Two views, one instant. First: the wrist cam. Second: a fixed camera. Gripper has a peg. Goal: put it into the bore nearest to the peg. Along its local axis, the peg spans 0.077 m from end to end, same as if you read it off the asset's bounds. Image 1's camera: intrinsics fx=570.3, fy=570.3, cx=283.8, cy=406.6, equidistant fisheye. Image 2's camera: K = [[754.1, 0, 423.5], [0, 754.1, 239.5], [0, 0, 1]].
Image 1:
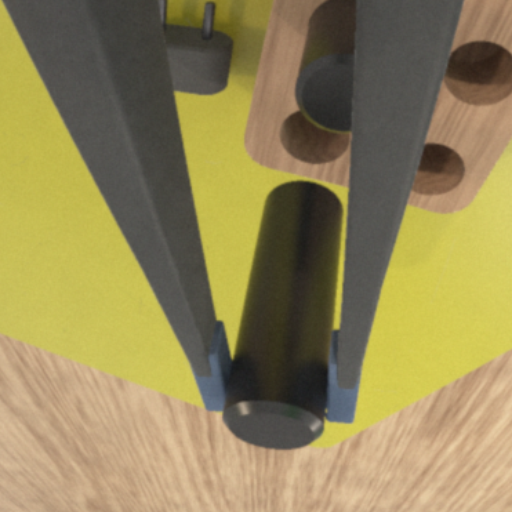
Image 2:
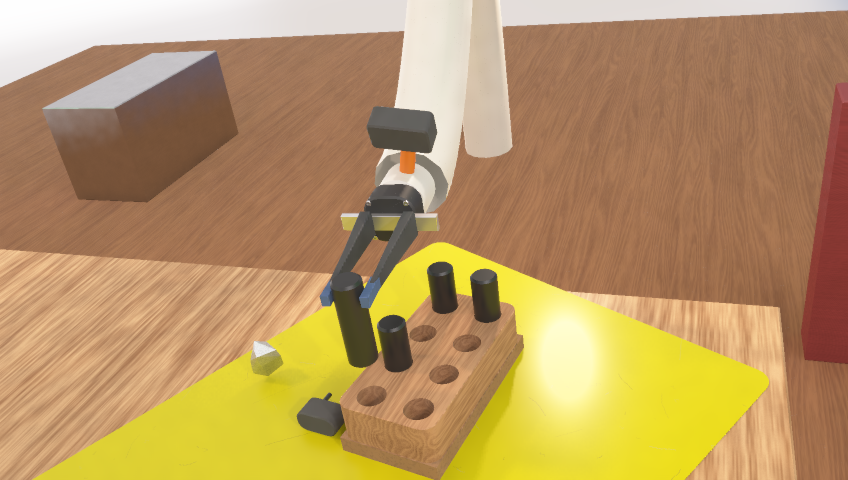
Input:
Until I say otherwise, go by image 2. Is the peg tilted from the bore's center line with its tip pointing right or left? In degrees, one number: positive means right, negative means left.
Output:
1

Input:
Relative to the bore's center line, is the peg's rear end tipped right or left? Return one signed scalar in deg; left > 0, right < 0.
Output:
1

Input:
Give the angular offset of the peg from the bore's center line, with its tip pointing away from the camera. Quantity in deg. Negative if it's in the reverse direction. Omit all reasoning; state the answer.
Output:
1

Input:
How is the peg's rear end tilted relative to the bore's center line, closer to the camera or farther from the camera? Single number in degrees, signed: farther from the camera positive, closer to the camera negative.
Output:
-1
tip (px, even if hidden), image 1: (304,205)
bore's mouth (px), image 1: (314,136)
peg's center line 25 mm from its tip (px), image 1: (295,265)
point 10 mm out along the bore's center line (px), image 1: (312,153)
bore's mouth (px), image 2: (371,395)
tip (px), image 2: (363,359)
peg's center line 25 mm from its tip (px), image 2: (358,334)
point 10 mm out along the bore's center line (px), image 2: (369,386)
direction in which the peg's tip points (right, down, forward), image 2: [0.14, 0.85, 0.51]
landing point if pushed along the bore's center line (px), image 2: (371,395)
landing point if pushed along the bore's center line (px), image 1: (314,137)

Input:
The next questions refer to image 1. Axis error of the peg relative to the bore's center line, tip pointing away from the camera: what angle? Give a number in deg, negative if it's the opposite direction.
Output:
-1
